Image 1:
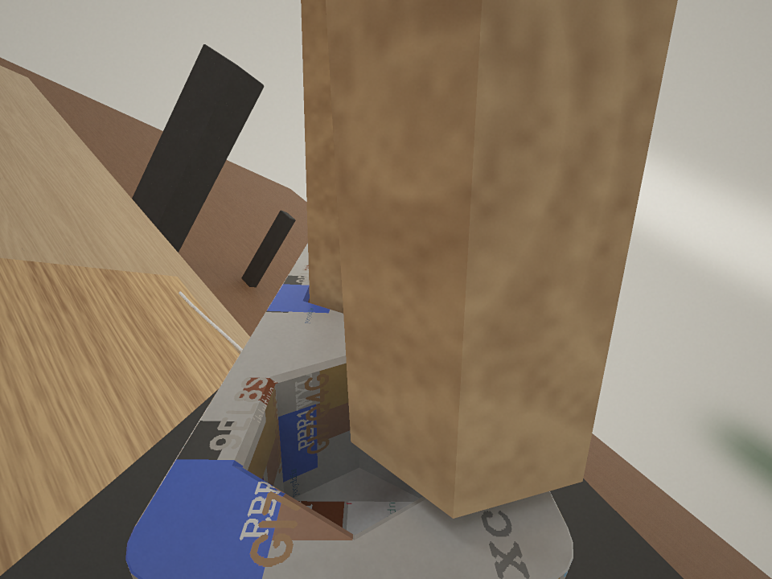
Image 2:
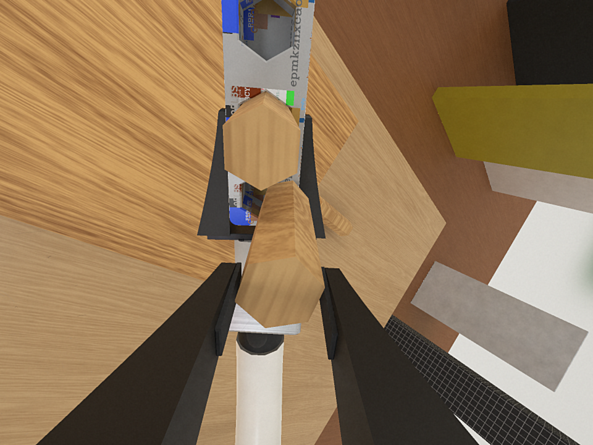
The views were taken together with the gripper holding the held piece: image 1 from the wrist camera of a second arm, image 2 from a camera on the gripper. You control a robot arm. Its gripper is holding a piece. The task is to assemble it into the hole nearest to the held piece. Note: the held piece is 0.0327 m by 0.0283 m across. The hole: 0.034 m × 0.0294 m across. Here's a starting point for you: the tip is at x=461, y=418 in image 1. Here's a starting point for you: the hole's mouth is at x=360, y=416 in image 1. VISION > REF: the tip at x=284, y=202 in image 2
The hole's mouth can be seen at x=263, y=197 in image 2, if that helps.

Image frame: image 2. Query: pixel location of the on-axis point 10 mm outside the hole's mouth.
x=262, y=203
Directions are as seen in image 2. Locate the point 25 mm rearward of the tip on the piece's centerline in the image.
x=284, y=215
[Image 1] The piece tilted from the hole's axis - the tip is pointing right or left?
right
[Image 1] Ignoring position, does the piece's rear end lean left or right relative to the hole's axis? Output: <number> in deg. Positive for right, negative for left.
-5
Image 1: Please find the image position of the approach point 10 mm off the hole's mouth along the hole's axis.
x=362, y=360
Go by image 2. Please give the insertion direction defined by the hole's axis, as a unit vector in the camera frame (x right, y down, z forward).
[-0.09, -0.47, 0.88]
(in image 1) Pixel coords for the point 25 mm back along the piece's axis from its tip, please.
x=471, y=249
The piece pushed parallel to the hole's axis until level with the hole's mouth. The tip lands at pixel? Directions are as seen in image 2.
x=284, y=201
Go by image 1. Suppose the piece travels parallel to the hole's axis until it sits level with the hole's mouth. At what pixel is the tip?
x=460, y=428
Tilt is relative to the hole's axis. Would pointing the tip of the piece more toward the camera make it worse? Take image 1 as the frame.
Yes
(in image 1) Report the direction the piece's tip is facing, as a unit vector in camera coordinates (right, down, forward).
[0.01, 0.95, 0.32]
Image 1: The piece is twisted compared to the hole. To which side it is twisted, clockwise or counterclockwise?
Clockwise
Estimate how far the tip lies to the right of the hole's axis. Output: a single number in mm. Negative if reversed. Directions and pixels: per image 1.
14.9
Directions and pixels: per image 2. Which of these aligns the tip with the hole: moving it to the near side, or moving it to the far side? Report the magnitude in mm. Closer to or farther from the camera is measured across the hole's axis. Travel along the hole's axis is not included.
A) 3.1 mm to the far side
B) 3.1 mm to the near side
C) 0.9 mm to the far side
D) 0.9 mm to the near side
B
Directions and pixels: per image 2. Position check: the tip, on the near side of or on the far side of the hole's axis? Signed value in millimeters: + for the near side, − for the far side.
-3.1
